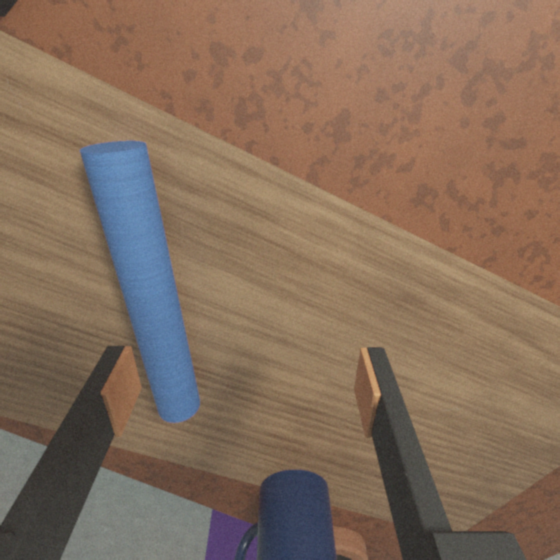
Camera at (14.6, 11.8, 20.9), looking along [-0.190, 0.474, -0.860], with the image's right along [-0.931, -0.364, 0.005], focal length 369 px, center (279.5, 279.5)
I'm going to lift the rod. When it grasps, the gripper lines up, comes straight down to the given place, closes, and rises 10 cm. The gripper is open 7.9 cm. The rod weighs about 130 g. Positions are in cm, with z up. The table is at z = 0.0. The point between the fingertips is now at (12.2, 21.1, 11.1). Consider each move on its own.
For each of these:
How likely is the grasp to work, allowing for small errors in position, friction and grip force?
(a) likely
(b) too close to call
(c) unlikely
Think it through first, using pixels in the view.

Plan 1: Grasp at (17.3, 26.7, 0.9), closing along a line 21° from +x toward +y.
Open fingertips: (93, 293) and (216, 294)
Their height above the table: 0.9 cm
Way in: clear.
The fingers overlap it by 2.2 cm from their tips.
Width at the pads: 3.1 cm
Once gripped, the pads press on it head-on.
Weight: about 130 g
Center of mass: (153, 302), 0.2 cm horizontally from the middle of where it's gripped
The pads can hold that.
Answer: a

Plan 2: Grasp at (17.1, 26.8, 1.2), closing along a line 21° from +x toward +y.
Open fingertips: (93, 297) and (217, 298)
Their height above the table: 1.2 cm
Way in: clear.
The fingers overlap it by 1.9 cm from their tips.
Width at the pads: 3.1 cm
Once gripped, the pads press on it head-on.
Weight: about 130 g
Center of mass: (153, 302), 0.1 cm horizontally from the middle of where it's gripped
The pads can hold that.
Answer: a

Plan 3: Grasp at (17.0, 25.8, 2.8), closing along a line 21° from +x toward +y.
Open fingertips: (87, 300) and (222, 299)
Their height above the table: 2.8 cm
Way in: clear.
The fingers overlap it by 0.3 cm from their tips.
They meet a corner or a slope.
That's too steep for friction to hold.
Answer: c

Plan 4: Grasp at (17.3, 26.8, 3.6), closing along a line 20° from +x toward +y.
Open fingertips: (74, 317) and (210, 320)
Their height above the table: 3.6 cm
Way in: clear.
Between the pads: nothing. They close 0.4 cm short of it.
Answer: c

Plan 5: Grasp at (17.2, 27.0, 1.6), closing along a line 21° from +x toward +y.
Open fingertips: (90, 303) and (216, 303)
Their height above the table: 1.6 cm
Way in: clear.
The fingers overlap it by 1.5 cm from their tips.
Width at the pads: 3.1 cm
Once gripped, the pads press on it about 5° from head-on.
Weight: about 130 g
Center of mass: (153, 302), 0.0 cm horizontally from the middle of where it's gripped
The pads can hold that.
Answer: a

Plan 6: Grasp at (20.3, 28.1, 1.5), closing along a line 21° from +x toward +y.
Open fingertips: (37, 300) and (163, 301)
Their height above the table: 1.5 cm
Way in: a finger hits the rod at (159, 327).
Answer: c

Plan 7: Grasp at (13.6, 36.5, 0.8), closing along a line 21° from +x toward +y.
Open fingertips: (126, 403) and (226, 403)
Their height above the table: 0.8 cm
Way in: clear.
The fingers overlap it by 2.3 cm from their tips.
Width at the pads: 3.0 cm
Once gripped, the pads press on it head-on.
Weight: about 130 g
Center of mass: (153, 302), 9.4 cm horizontally from the middle of where it's gripped
The pads can hold that.
Answer: a

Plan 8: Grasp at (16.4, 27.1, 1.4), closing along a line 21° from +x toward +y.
Open fingertips: (104, 306) and (227, 306)
Their height above the table: 1.4 cm
Way in: clear.
The fingers overlap it by 1.7 cm from their tips.
Width at the pads: 3.1 cm
Once gripped, the pads press on it head-on.
Weight: about 130 g
Center of mass: (153, 302), 0.4 cm horizontally from the middle of where it's gripped
The pads can hold that.
Answer: a
